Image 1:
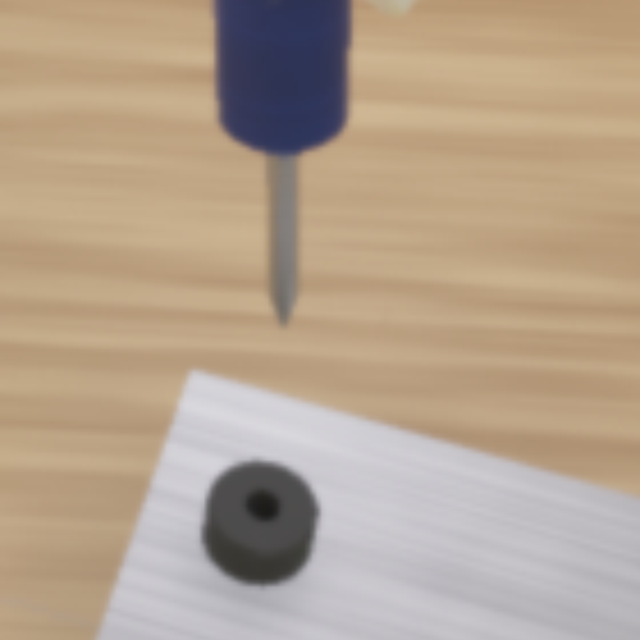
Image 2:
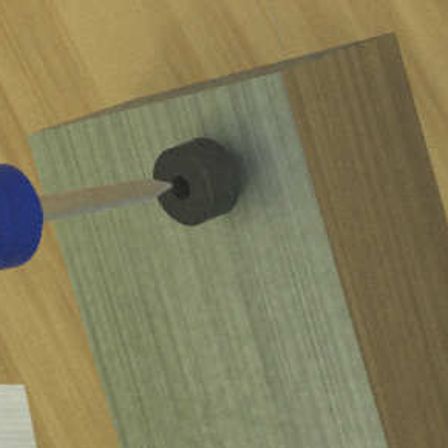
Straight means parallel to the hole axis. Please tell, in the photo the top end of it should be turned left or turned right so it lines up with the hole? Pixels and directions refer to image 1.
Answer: right

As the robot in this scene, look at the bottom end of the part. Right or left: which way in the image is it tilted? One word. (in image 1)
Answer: right

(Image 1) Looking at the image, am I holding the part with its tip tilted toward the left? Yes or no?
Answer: No

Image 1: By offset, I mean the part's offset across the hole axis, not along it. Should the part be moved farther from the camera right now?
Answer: No

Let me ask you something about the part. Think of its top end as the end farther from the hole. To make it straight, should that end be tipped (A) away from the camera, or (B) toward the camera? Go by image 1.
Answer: B
